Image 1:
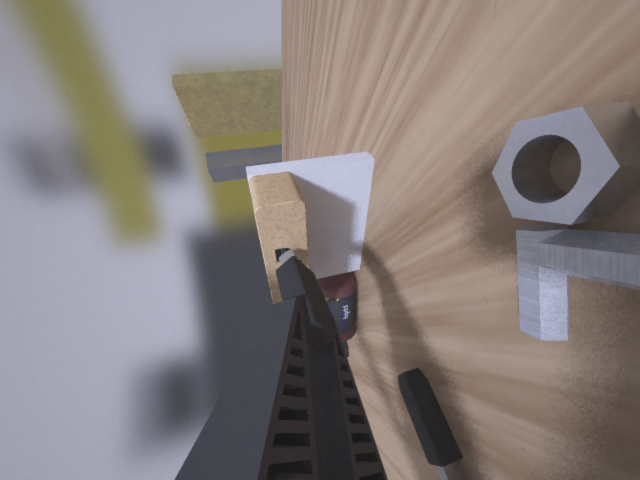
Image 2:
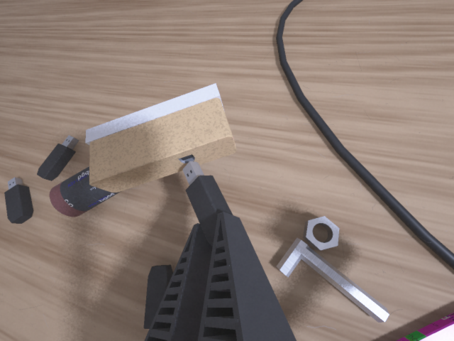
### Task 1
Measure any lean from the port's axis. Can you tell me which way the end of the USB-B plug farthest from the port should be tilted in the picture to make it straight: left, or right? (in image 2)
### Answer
Left
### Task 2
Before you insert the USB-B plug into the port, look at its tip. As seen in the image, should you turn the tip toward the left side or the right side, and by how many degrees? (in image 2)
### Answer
The right side, 11 degrees
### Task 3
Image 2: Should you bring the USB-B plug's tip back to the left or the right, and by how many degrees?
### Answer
The right, 11°
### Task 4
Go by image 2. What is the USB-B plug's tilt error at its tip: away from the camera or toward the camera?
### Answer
The tip is off by 2° away from the camera.
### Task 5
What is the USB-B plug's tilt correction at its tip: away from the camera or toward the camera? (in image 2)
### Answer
The tip needs 2° toward the camera.
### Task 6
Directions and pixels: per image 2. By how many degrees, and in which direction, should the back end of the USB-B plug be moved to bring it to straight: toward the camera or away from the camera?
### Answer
2°, away from the camera
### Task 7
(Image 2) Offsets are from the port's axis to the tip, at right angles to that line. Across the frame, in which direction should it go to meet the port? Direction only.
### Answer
left
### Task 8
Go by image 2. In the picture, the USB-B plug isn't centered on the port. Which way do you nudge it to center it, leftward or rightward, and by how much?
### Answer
Leftward, 1.0 mm
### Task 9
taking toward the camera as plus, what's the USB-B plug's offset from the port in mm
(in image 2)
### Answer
-2.4 mm
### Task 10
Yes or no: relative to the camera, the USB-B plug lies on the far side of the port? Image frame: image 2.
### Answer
Yes
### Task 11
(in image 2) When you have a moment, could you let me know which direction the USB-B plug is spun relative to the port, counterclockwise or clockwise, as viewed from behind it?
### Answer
Counterclockwise
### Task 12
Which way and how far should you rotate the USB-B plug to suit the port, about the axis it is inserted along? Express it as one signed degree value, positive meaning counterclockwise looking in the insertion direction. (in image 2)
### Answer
-35°
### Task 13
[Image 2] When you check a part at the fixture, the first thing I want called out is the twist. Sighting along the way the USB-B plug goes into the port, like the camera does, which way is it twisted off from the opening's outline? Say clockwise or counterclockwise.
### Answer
counterclockwise
